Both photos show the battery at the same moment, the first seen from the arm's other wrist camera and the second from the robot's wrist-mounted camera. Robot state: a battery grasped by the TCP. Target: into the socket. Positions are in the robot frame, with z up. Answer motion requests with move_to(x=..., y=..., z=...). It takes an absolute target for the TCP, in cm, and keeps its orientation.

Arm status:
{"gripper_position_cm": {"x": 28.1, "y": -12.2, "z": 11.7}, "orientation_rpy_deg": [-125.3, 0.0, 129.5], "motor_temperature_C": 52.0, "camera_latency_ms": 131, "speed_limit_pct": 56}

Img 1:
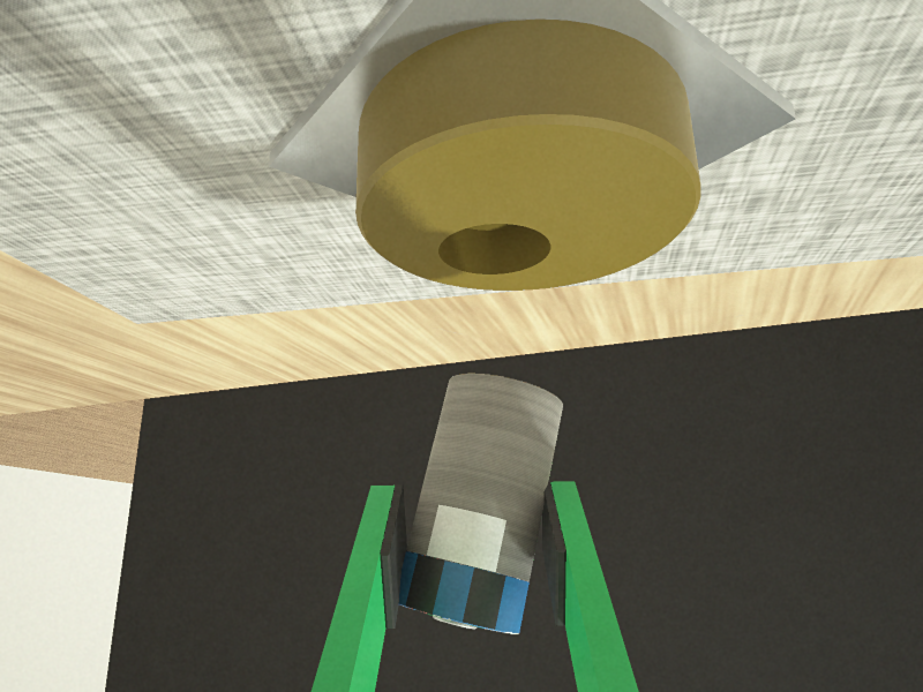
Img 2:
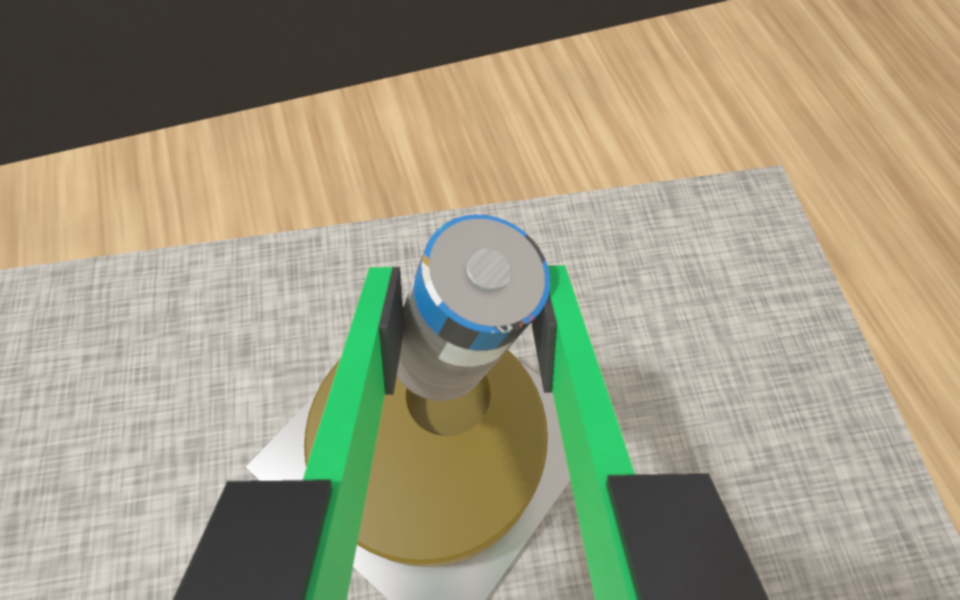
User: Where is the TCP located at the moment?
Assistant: {"x": 28.1, "y": -12.2, "z": 11.7}

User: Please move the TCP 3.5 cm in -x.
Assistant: move_to(x=24.6, y=-12.2, z=11.7)
